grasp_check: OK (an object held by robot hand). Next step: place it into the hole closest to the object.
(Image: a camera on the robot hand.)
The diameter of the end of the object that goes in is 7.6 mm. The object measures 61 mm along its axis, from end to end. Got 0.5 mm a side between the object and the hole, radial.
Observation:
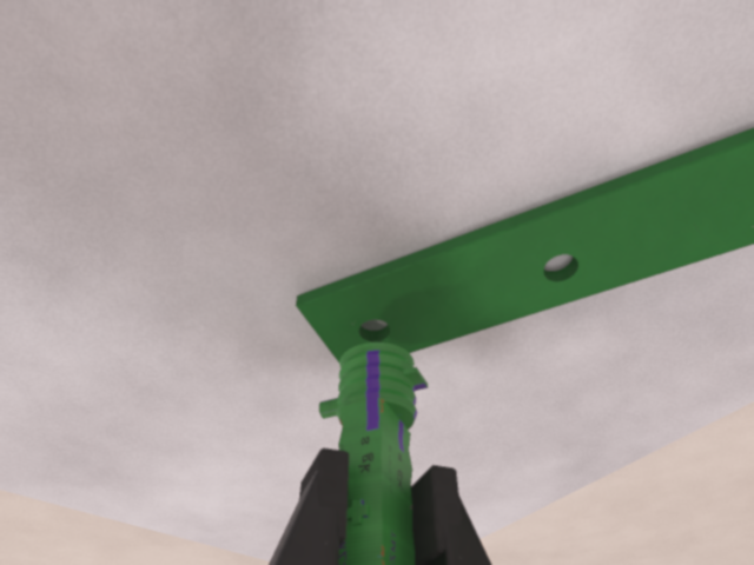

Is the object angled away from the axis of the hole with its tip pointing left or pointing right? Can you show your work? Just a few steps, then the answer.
Tip at (376, 349)
50 mm back along its center line: (376, 558)
If it were straight, that would be at (385, 547)
The difference has a component of 8.6 px left
At about 5.25 px/mm, that's 8.6 / 5.25 = 1.6 mm
Its back end leans asin(1.6 / 50) = 2° that way, so its tip points right
=> right
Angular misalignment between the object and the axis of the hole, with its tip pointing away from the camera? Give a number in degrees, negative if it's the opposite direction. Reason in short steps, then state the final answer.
Tip at (376, 349)
50 mm back along its center line: (376, 558)
If it were straight, that would be at (385, 547)
The difference has a component of 11.7 px farther from the camera
At about 2.21 px/mm, that's 11.7 / 2.21 = 5.3 mm
Its back end leans asin(5.3 / 50) = 6° that way, so its tip points closer to the camera
=> -6
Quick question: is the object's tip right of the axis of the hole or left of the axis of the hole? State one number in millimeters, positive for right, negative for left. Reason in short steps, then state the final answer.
Tip at (376, 349), hole at (374, 331)
Gap along the axis ≈ 7.8 mm
Pushed straight in, it lands at (376, 327)
Its miss has a component of 1.8 px right
Scale that way ≈ 3.64 px/mm
Offset = 1.8 / 3.64 = 0.5 mm
=> 0.5
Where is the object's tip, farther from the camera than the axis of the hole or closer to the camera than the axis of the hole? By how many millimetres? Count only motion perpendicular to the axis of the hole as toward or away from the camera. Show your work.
Tip at (376, 349), hole at (374, 331)
Gap along the axis ≈ 7.8 mm
Pushed straight in, it lands at (376, 327)
Its miss has a component of 3.0 px closer to the camera
Scale that way ≈ 2.56 px/mm
Offset = 3.0 / 2.56 = 1.2 mm
=> closer, 1.2 mm
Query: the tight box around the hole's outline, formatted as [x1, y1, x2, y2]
[358, 319, 390, 341]
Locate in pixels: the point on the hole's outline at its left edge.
(358, 331)
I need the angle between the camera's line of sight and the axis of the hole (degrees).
46°
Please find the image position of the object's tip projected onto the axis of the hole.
(375, 352)
